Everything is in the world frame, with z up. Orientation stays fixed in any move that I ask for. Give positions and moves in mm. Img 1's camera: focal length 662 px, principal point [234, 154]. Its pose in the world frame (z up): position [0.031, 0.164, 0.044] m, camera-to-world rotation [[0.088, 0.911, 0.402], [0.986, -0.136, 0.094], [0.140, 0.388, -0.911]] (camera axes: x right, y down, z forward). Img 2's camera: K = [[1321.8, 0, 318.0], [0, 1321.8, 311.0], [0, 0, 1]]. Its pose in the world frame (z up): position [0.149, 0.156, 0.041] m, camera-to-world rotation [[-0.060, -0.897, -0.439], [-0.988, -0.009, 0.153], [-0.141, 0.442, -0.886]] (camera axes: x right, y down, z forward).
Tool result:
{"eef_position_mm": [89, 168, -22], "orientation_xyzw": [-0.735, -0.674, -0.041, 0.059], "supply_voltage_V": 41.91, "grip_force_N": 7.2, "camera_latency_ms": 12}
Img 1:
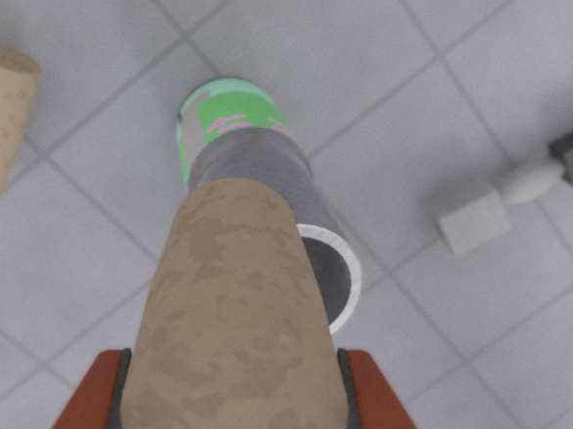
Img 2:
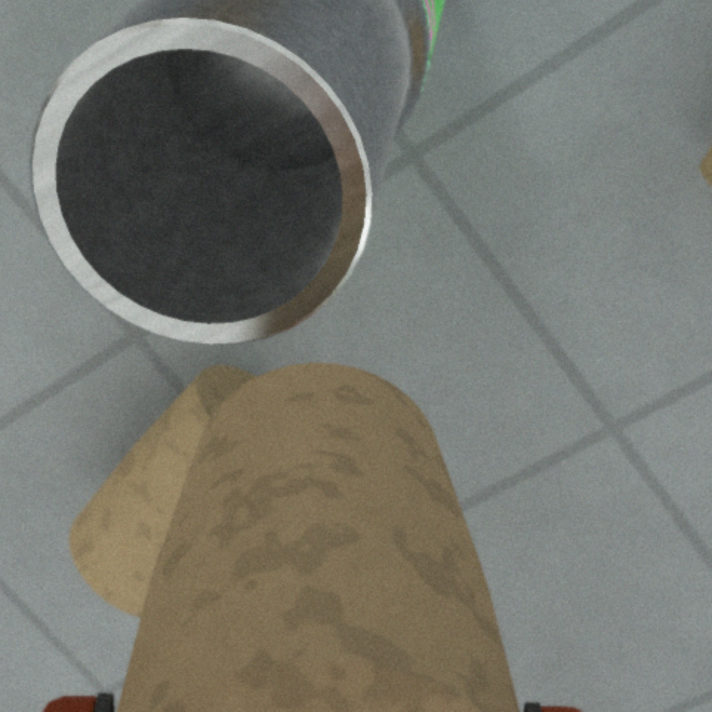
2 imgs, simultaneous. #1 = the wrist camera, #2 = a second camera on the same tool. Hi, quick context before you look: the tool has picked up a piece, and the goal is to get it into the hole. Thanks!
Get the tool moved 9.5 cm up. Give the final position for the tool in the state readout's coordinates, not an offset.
[89, 168, 73]
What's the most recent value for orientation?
[-0.735, -0.674, -0.041, 0.059]
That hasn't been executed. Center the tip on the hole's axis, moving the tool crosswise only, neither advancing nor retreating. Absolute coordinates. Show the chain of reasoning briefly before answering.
Now at [89, 168, -22]
Move by [21, 11, 0]
x: 89 + 21 = 110
y: 168 + 11 = 179
z: -22 + 0 = -22
=> [110, 179, -22]
